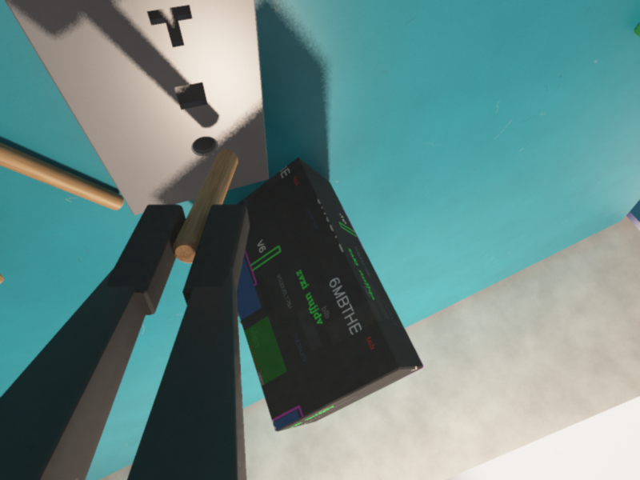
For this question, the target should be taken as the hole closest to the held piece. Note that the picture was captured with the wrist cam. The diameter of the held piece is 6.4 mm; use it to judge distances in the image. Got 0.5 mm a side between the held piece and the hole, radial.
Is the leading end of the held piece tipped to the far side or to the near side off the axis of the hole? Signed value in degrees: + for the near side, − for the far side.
-27
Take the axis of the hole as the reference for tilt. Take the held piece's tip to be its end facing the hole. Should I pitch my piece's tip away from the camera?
No.
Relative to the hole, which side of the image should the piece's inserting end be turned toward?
Left
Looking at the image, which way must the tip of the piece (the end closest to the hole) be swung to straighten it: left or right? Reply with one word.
left
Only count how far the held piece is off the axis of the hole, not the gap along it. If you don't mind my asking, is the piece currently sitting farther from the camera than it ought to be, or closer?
closer
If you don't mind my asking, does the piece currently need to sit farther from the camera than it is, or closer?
farther
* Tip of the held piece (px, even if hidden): x=227, y=158
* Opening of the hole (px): x=204, y=146
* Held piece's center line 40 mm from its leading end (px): x=195, y=233
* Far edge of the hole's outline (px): x=207, y=154
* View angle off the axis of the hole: 46 degrees
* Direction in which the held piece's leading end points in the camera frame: [0.00, -0.59, 0.81]
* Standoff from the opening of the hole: 9.1 mm
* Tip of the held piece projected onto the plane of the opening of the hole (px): x=220, y=137
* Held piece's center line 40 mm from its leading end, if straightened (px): x=269, y=269
